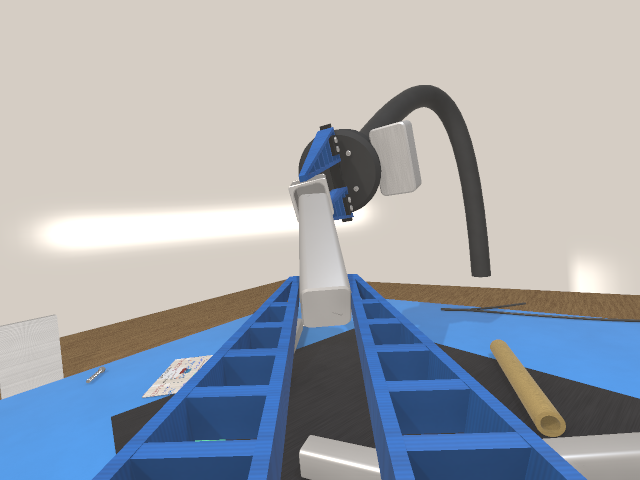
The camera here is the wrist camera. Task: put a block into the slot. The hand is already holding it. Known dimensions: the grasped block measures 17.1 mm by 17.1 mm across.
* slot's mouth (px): (311, 201)
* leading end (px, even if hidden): (313, 207)
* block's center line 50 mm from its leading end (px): (319, 250)
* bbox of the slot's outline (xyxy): [292, 181, 330, 219]
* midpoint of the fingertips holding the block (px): (323, 280)
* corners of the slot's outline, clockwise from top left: (292, 189), (322, 181), (330, 212), (300, 219)
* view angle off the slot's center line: 11 degrees
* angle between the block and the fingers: 12 degrees
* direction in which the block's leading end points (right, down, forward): [-0.06, -0.47, 0.88]
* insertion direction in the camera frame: [0.00, -0.29, 0.96]

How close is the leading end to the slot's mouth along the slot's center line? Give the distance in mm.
Hard to tell when looking along the axis: roughly 12 to 33 mm. A look from the side would help.
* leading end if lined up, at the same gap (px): (310, 205)
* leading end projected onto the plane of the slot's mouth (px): (314, 202)

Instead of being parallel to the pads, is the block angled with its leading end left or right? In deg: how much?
left, 3 degrees

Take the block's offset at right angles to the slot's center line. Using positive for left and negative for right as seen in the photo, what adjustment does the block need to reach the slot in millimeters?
+2 mm

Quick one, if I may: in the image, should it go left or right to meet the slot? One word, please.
left

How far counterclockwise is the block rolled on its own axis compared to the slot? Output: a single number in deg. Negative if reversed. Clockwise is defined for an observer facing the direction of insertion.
-11

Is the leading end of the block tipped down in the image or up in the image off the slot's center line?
up

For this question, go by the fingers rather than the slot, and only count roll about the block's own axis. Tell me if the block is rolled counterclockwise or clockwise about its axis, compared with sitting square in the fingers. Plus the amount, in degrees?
counterclockwise, 1 degree

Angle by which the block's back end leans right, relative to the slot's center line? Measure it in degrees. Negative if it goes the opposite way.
4

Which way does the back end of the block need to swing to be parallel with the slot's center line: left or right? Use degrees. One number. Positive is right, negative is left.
-4
